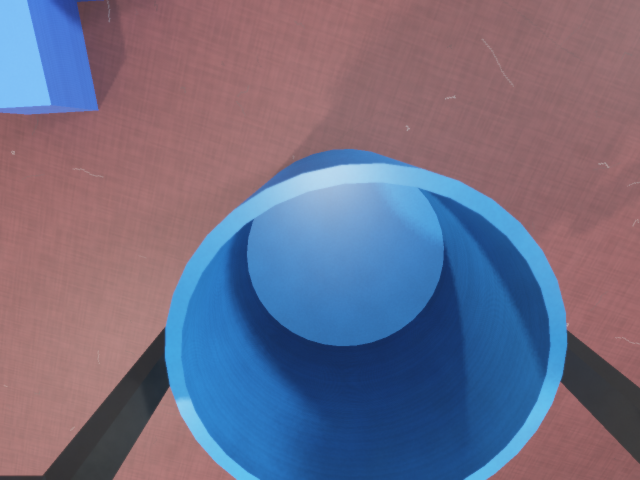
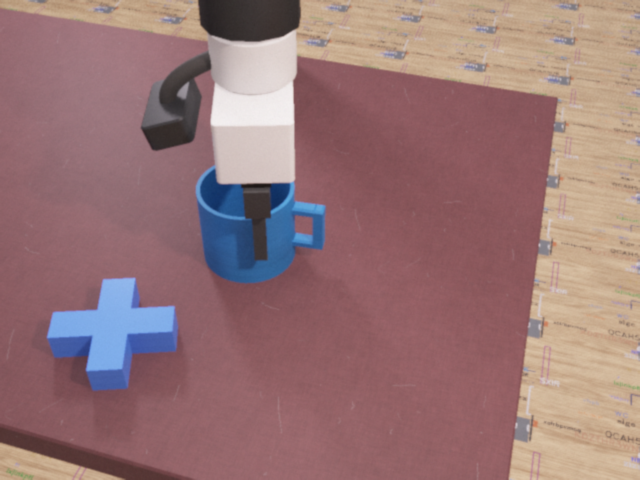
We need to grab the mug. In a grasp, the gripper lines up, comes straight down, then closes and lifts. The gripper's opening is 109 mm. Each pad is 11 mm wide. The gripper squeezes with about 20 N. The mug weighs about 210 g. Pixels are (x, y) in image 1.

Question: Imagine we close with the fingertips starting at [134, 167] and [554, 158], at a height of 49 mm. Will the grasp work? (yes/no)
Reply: no
